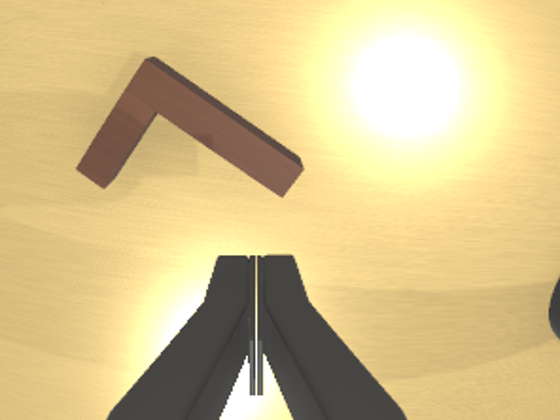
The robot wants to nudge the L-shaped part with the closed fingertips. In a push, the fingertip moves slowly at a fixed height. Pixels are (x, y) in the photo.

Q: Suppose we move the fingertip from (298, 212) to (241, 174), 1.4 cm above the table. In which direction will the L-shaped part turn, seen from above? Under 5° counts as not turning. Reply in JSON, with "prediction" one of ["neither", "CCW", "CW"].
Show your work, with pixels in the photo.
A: In the photo, it goes mostly left.
The center of mass is at (182, 129).
The push's line passes through the center of mass.
Pushing left, through the center of mass, slides it with almost no turn.
Answer: {"prediction": "neither"}
